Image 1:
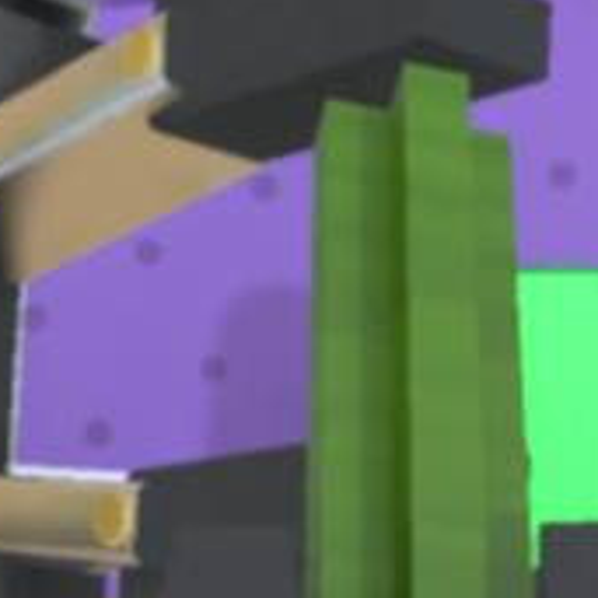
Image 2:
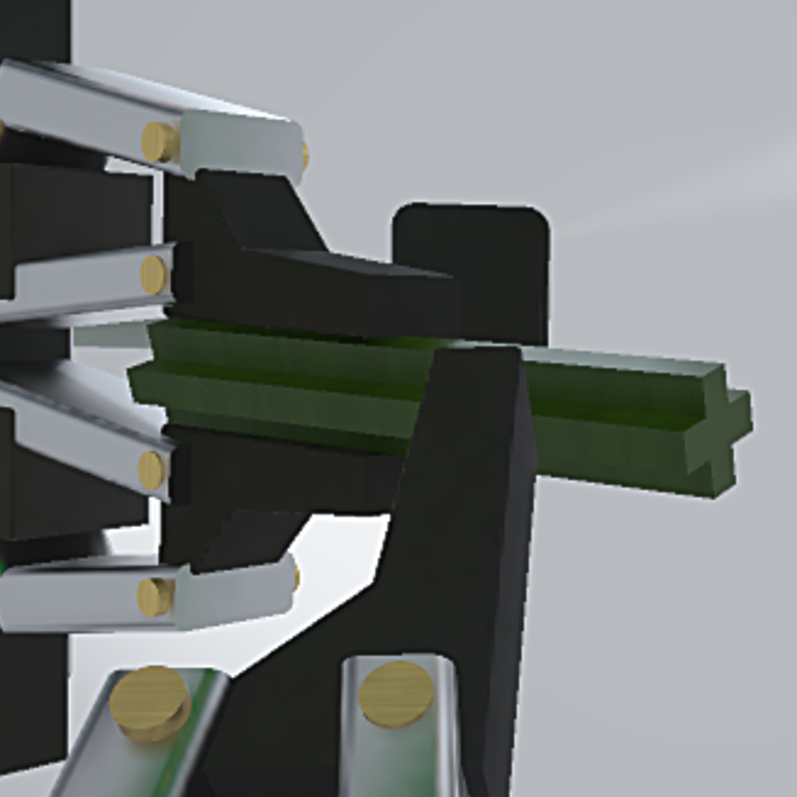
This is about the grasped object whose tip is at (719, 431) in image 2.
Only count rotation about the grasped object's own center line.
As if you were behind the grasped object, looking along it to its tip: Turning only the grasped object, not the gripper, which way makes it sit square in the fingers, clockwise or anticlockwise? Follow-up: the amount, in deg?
15.6° anticlockwise
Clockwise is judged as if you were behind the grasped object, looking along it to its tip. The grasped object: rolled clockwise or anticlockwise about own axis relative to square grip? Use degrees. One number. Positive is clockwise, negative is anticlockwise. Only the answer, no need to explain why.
15.6
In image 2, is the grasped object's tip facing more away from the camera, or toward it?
toward
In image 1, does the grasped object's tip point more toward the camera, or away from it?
away
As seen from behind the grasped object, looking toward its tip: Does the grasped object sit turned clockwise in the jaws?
yes
